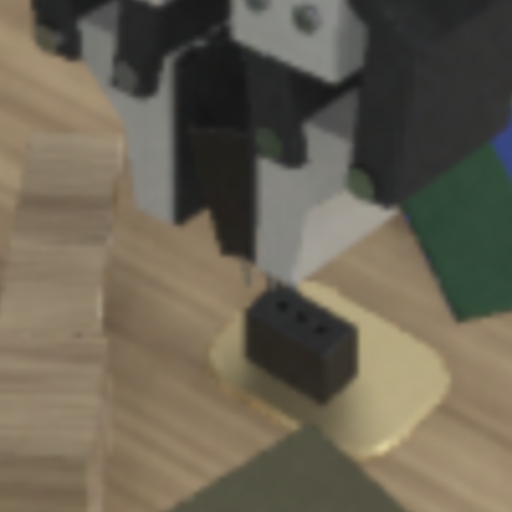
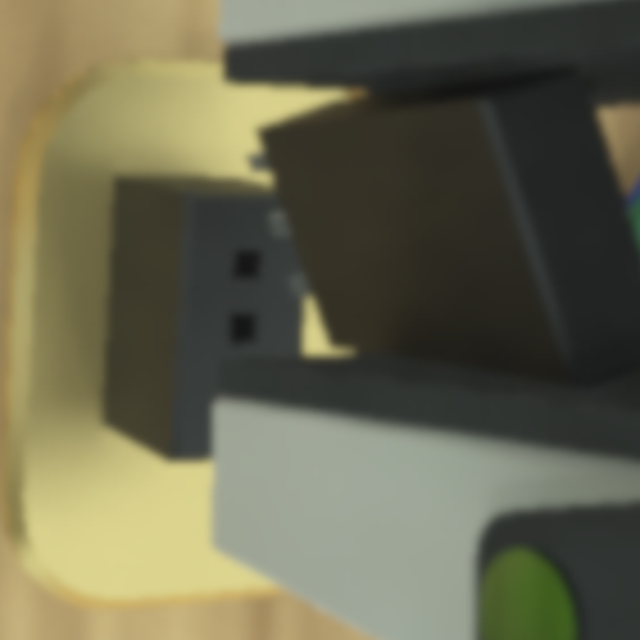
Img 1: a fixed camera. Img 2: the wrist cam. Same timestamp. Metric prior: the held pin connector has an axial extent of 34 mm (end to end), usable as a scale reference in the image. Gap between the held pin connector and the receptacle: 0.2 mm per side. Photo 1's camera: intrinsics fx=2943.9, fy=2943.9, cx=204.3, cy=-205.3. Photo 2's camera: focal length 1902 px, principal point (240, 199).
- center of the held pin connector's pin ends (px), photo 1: (272, 286)
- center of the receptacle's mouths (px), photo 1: (300, 316)
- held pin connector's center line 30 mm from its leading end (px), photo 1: (236, 140)
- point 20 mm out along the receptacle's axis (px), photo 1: (302, 214)
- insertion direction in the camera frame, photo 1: [0.01, 0.81, 0.59]
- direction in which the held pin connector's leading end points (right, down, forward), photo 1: [0.18, 0.77, 0.61]
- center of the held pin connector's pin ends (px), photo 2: (278, 222)
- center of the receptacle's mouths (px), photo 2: (245, 328)
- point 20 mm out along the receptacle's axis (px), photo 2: (440, 401)
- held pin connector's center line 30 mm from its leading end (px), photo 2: (534, 226)
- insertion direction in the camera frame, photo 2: [-0.44, -0.10, 0.89]
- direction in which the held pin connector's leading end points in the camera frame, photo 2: [-0.31, 0.01, 0.95]
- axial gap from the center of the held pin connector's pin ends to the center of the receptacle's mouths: 1 mm
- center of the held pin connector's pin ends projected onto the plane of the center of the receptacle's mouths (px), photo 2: (268, 219)
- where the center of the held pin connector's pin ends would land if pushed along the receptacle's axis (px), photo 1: (272, 293)
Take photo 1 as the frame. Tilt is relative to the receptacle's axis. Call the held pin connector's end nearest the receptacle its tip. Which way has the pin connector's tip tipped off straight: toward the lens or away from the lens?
Away from the lens, by 2°.
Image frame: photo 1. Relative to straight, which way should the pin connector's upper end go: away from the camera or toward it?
Its upper end should go away from the camera.
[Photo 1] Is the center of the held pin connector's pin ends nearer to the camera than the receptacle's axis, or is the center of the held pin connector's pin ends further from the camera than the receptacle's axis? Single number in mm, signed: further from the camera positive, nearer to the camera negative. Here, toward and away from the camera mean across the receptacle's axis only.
4
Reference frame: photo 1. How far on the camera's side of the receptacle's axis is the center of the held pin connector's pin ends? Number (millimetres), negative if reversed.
-4
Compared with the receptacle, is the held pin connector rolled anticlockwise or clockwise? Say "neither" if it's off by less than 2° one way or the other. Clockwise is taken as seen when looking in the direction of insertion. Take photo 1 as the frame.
anticlockwise
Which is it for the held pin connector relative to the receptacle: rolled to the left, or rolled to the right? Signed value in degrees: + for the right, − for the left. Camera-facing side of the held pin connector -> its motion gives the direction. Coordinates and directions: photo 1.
21
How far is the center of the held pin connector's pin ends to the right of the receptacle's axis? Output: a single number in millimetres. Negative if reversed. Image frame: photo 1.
-4
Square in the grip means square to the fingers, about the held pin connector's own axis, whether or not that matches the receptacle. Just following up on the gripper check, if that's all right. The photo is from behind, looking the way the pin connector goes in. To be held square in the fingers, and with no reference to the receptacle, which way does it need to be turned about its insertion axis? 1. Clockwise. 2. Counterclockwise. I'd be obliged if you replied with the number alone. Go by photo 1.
1
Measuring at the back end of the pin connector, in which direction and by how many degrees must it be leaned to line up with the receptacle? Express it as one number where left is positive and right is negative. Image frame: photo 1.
-10°
